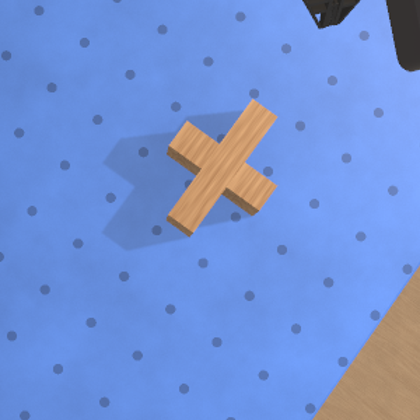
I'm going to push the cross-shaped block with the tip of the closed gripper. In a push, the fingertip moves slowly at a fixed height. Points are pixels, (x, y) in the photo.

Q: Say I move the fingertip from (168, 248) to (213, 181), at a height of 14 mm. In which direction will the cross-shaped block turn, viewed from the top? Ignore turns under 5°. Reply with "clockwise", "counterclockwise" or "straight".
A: straight
